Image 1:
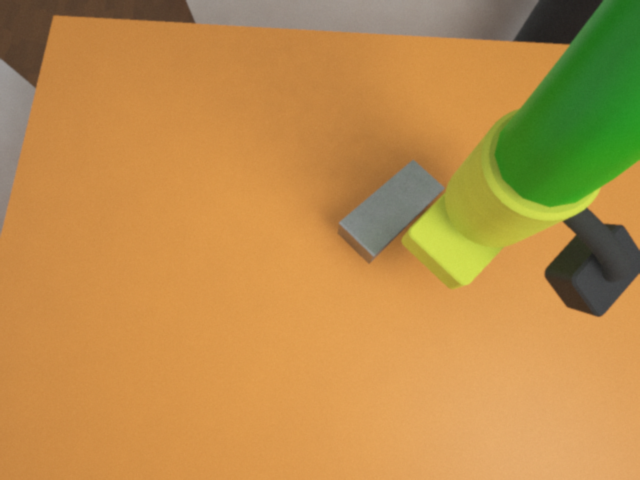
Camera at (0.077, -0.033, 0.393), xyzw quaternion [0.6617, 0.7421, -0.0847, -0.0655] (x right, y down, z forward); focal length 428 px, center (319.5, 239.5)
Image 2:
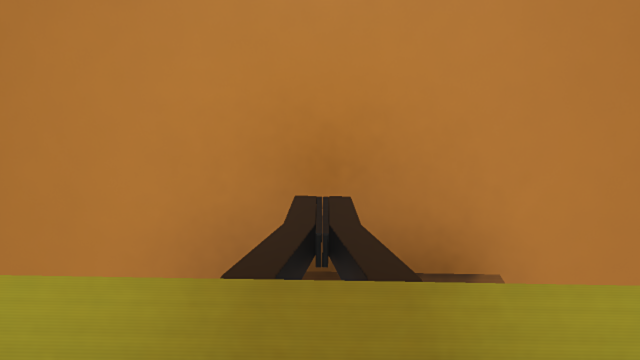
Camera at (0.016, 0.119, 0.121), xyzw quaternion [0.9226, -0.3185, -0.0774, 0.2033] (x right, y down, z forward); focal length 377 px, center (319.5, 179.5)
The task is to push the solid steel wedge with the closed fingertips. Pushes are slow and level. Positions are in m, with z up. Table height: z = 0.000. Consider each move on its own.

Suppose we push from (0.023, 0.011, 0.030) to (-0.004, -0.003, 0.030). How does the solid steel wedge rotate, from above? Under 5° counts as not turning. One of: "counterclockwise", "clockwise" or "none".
clockwise

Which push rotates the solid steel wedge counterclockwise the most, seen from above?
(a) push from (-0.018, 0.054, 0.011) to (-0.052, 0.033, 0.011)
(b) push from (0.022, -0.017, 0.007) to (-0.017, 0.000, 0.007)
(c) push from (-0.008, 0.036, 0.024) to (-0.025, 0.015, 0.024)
(a)

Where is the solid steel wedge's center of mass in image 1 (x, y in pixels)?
(382, 218)
